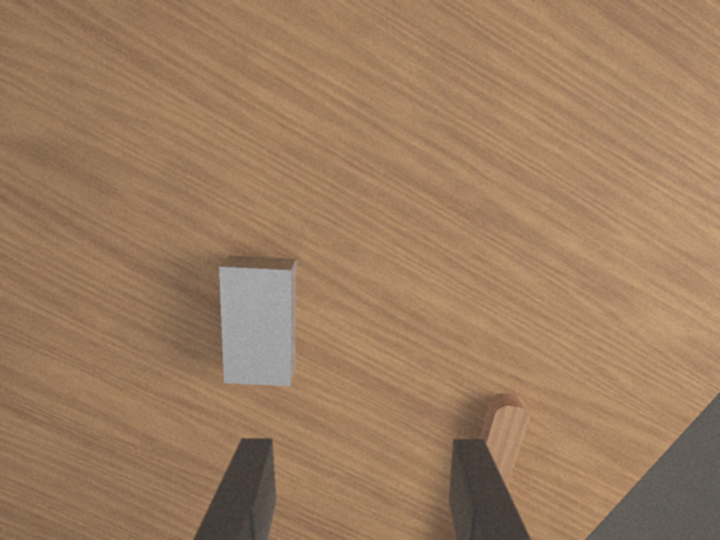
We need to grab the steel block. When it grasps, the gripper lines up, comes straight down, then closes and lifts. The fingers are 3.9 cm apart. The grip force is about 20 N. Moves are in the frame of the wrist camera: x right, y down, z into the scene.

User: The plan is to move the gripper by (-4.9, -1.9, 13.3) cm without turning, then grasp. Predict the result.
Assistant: It's held firmly, and lifts cleanly.

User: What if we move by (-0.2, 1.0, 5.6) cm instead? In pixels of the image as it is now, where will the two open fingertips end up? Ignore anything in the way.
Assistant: (297, 433) and (414, 433)

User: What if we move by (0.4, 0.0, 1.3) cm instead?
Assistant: (298, 449) and (456, 450)

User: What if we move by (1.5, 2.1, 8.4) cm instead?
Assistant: (350, 436) and (450, 437)
